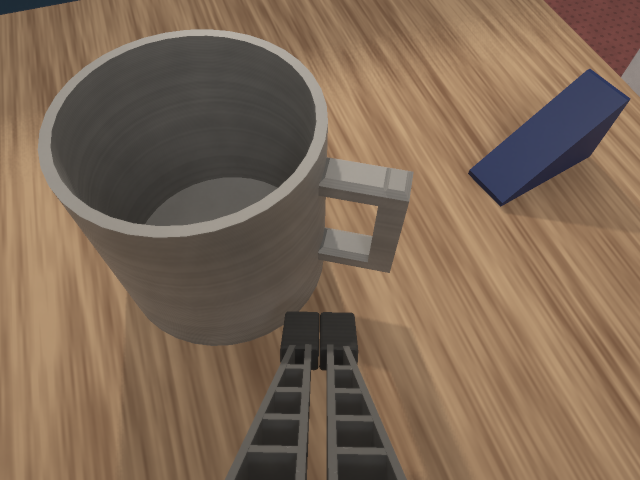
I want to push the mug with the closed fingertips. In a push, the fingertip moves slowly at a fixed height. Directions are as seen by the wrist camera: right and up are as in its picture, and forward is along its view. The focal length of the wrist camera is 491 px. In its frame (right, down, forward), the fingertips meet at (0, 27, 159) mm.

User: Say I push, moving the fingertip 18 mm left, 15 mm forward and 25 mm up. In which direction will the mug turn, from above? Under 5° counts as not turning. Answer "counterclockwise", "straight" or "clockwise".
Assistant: straight
